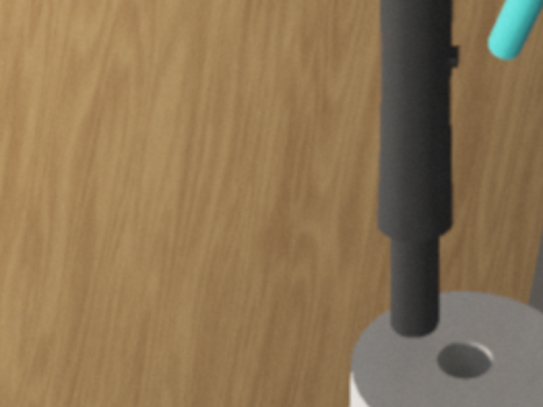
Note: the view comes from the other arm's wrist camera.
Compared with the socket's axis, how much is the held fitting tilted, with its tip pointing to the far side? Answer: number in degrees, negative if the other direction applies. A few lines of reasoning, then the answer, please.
If it were straight, the held fitting would be seen about 55° from end-on
It's seen about 57° from end-on
Its rear end leans 57 - 55 = 2° to the far side, so its tip points to the near side
Answer: -2
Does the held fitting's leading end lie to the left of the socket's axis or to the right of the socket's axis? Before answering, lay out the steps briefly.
Tip at (414, 323), socket at (464, 359)
Gap along the axis ≈ 3.1 mm
Pushed straight in, it lands at (414, 359)
Its miss has a component of 50.8 px left
Scale that way ≈ 12.85 px/mm
Offset = 50.8 / 12.85 = 4.0 mm
Answer: Left
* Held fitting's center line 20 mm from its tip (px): (416, 76)
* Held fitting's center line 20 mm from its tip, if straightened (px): (419, 80)
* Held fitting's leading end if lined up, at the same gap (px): (465, 324)
